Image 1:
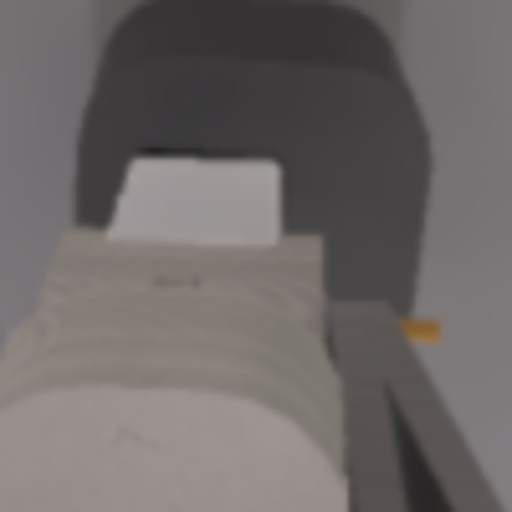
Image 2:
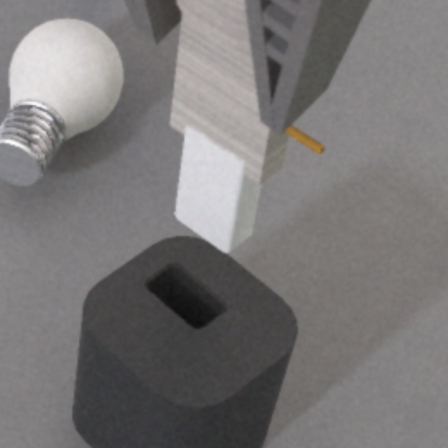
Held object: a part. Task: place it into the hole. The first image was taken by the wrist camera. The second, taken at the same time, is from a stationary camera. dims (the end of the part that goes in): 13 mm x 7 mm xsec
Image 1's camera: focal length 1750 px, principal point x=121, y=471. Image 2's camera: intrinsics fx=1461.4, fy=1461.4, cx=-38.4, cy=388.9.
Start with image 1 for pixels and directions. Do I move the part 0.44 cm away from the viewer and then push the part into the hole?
Not yet. Tilt the part's rear end 2 degrees to the right, pivoting on its tip. Twist it 3 degrees clockwise, as seen from its rear end. Then make that move, and guide it straight in.
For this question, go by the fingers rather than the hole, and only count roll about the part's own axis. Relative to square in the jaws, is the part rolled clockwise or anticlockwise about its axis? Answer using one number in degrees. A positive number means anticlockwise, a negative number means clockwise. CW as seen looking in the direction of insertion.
0
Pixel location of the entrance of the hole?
x=207, y=194
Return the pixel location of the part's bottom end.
x=205, y=197
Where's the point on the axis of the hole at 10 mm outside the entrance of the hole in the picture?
x=206, y=224
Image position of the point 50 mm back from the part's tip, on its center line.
x=164, y=423
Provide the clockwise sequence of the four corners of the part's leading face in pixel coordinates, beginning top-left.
x=135, y=158, x=277, y=162, x=273, y=236, x=135, y=231
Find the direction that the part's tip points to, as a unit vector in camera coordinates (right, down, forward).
[0.09, -0.42, 0.90]
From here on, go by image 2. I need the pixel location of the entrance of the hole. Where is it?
x=185, y=295
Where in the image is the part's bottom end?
x=212, y=226
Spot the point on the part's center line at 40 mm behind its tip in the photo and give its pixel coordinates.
x=239, y=53
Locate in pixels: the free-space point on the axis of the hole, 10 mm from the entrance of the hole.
x=192, y=261
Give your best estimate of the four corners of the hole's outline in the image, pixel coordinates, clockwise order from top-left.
x=144, y=284, x=174, y=262, x=228, y=307, x=197, y=329
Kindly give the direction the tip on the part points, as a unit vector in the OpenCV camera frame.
[0.03, 0.59, 0.81]
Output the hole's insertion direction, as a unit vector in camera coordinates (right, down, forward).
[0.01, 0.57, 0.82]
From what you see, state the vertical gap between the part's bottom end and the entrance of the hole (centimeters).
1.62 cm
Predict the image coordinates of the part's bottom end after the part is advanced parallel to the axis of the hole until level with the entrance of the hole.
x=201, y=282
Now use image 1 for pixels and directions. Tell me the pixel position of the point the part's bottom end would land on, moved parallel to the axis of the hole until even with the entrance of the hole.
x=207, y=150
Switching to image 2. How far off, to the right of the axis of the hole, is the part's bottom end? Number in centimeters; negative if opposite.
+0.23
